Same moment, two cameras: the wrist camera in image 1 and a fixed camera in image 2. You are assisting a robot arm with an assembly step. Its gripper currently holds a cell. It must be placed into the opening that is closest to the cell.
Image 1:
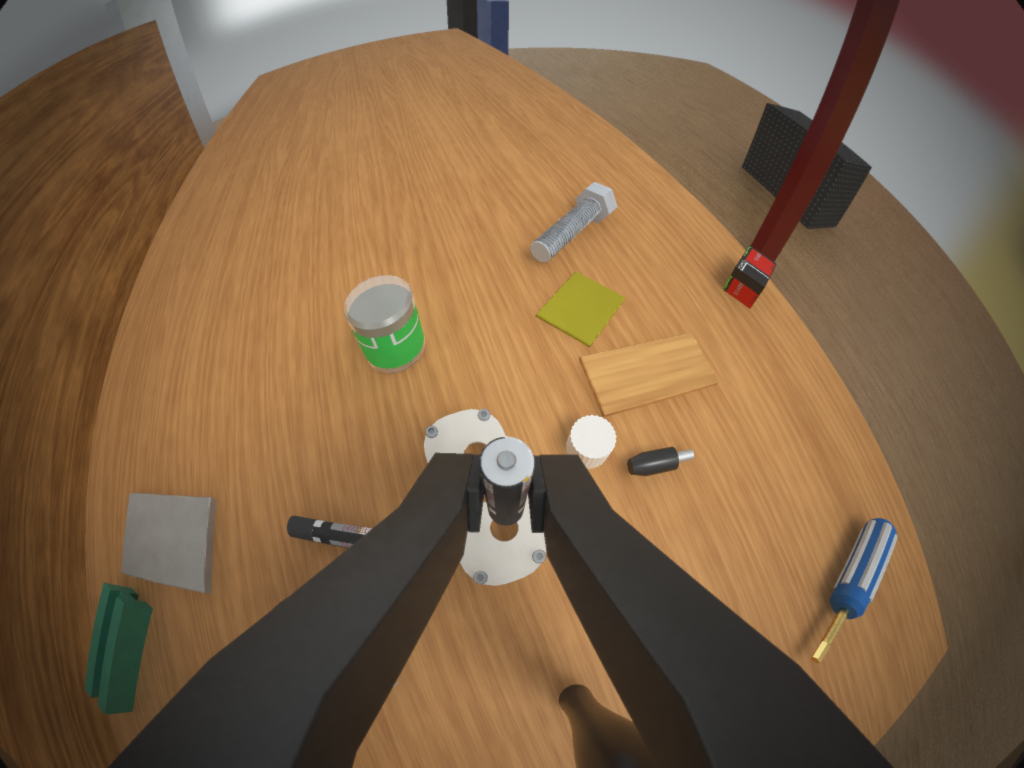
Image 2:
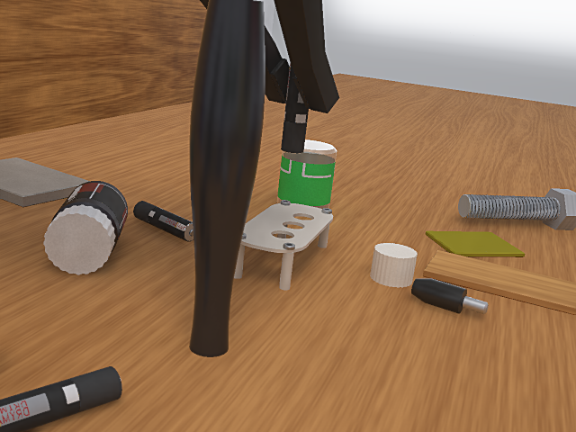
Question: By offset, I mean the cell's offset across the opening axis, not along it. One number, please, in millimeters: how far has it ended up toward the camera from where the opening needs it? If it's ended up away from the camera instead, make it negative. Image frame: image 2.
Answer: +0.8 mm
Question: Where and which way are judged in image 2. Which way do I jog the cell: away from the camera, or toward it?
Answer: away
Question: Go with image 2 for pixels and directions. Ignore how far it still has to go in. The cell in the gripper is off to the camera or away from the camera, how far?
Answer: To the camera, 0.8 mm.
